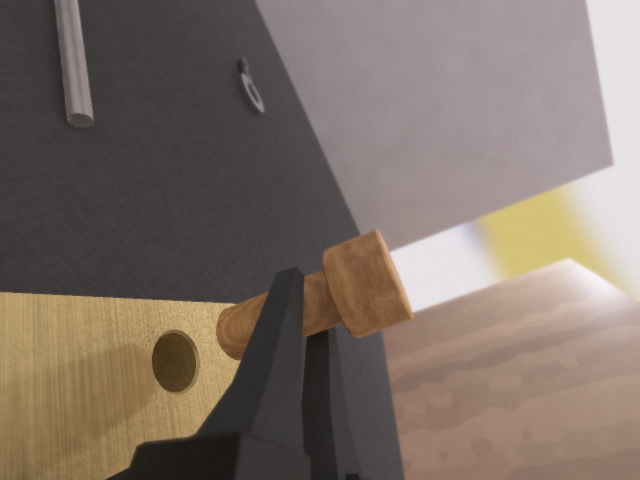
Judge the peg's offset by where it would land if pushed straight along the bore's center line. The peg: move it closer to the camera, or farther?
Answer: Closer

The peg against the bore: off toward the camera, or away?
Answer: away

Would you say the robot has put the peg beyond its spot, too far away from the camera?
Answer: Yes

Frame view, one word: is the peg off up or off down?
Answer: up

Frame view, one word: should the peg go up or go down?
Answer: down

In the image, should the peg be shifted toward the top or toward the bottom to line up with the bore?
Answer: Toward the bottom
